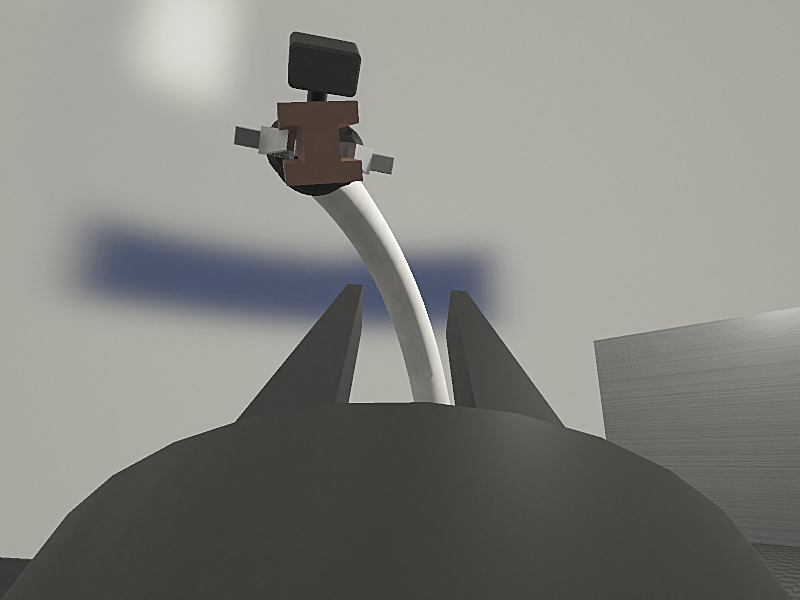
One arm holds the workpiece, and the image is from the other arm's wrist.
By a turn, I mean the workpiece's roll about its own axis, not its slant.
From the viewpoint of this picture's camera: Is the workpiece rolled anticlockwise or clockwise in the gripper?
Anticlockwise

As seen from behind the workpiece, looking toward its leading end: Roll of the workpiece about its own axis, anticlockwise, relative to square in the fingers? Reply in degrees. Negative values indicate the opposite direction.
-13.6

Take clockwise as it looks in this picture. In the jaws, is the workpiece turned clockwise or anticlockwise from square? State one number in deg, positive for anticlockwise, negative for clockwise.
13.6

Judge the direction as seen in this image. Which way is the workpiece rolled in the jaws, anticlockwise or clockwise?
Anticlockwise

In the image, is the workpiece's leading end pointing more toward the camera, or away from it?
Toward
